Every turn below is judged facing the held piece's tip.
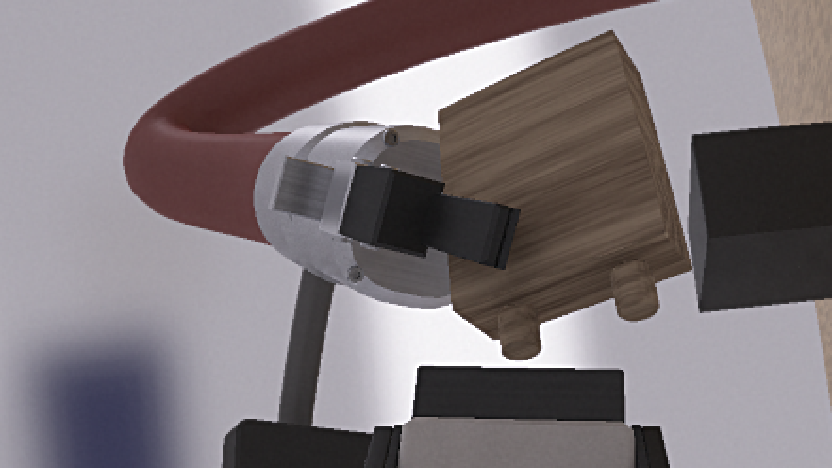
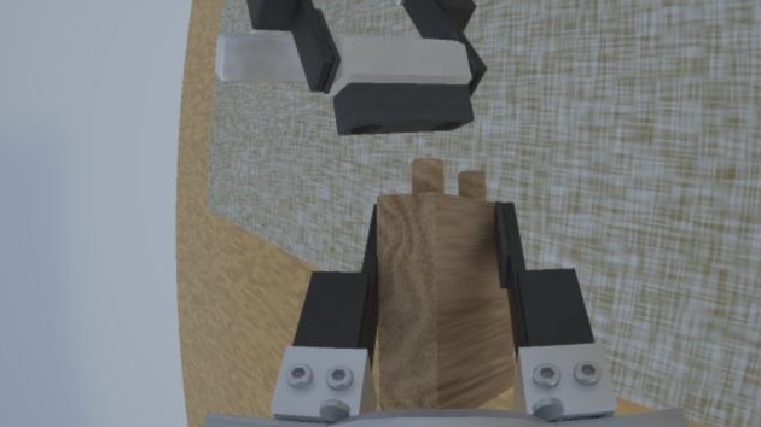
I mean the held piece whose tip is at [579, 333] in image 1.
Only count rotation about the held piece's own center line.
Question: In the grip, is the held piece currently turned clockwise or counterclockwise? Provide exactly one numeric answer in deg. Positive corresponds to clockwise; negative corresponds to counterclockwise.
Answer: 29
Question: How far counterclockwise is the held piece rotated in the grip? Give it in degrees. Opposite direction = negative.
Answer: -29
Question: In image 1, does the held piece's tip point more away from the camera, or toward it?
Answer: Toward
